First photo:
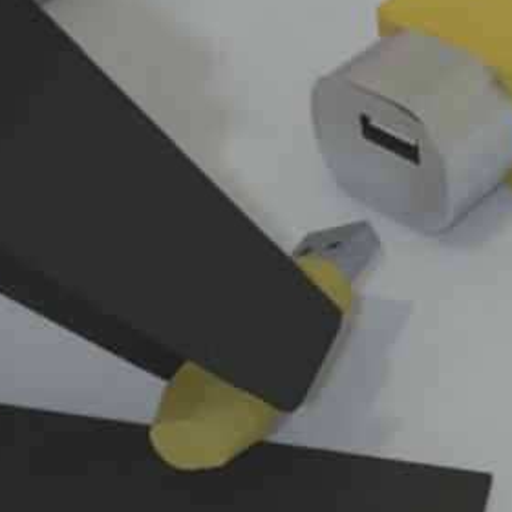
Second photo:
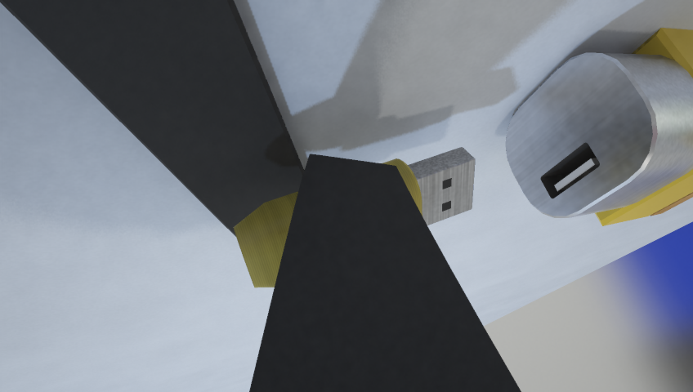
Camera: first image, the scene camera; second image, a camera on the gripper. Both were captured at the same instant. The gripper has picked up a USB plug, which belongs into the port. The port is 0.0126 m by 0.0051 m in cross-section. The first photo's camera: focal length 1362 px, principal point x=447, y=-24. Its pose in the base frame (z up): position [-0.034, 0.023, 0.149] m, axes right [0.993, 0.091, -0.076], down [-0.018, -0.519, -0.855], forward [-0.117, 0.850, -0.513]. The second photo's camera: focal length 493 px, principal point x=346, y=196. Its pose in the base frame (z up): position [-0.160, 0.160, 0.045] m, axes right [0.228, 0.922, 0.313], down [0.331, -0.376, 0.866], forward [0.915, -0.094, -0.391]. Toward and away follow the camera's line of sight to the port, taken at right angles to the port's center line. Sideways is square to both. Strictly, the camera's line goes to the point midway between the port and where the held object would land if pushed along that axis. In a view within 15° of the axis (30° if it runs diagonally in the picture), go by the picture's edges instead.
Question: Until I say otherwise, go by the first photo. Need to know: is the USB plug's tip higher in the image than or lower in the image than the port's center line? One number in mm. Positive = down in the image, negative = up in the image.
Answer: 7.8

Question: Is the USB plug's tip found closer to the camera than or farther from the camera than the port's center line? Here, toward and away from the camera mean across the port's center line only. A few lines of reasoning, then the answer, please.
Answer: The first photo: tip at x=344, y=237, port at x=389, y=138
The second photo: tip at x=467, y=178, port at x=568, y=171
Let g be the gap along the axis, d the offset away from the first photo's camera, and s the offset downward in the first photo
s ≈ 7.8 mm
In the first photo it looks 14.0 mm out along the axis: 0.84 g + 0.54 d - 0.01 s = 14.0
In the second photo it looks -1.2 mm across the axis (down is positive): -0.96 d - 0.3 s = -1.2
Solving: g = 17.5 mm, d = -1.2 mm
So: closer

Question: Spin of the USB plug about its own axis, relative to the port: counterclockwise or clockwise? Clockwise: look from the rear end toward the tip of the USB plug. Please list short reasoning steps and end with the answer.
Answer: Across its tip, its midline runs from x=337, y=225 to x=351, y=250
Matched to the port, that would run from x=343, y=225 to x=345, y=249
So it's rolled about 27° counterclockwise
So: counterclockwise

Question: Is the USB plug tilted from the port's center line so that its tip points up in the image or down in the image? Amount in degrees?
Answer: 11° up

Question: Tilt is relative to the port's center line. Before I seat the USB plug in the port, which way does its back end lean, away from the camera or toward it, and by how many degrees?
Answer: Toward the camera, by 15 degrees.
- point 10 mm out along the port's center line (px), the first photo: x=345, y=171
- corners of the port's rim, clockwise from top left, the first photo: x=359, y=111, x=417, y=140, x=420, y=166, x=362, y=137
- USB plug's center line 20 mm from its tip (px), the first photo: x=278, y=325
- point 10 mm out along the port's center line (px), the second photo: x=530, y=176
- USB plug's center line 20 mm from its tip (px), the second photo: x=368, y=213
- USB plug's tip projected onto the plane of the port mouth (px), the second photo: x=534, y=170
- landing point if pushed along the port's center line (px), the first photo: x=422, y=176

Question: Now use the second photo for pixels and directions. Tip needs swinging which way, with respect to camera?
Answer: Away from the camera.

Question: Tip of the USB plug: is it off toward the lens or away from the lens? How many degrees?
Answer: Toward the lens, 15°

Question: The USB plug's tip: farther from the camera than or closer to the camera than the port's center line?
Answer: farther

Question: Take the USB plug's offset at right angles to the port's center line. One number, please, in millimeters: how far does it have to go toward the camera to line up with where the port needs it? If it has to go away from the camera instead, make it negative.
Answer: +7.8 mm

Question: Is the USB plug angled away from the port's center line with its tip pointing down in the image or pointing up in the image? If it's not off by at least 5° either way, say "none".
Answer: up

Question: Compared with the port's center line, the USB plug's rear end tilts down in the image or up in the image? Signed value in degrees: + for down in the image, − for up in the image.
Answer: 11
